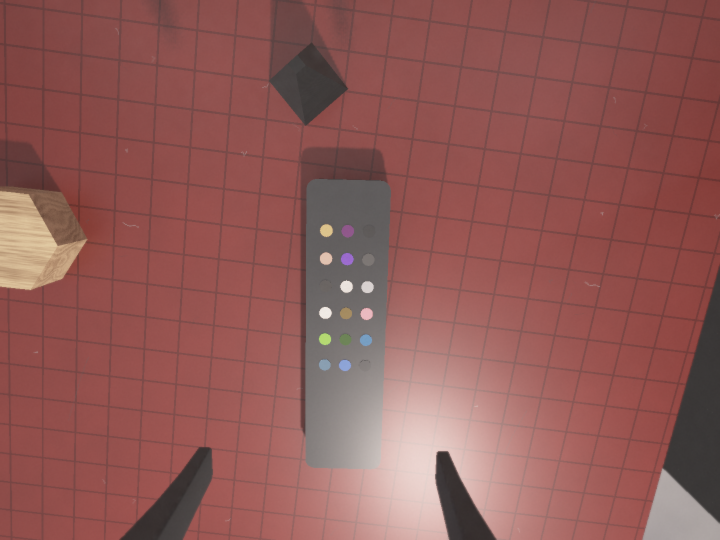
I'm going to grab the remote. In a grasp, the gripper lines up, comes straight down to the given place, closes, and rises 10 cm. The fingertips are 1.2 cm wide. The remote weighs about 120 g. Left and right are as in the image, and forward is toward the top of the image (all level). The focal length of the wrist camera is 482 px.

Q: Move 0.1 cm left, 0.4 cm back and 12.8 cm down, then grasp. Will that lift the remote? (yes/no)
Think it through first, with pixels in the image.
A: Open fingertips: (278, 336) and (399, 338)
Their height above the table: 2.6 cm
Way in: clear.
Between the pads: nothing. They close 0.7 cm short of it.
Answer: no
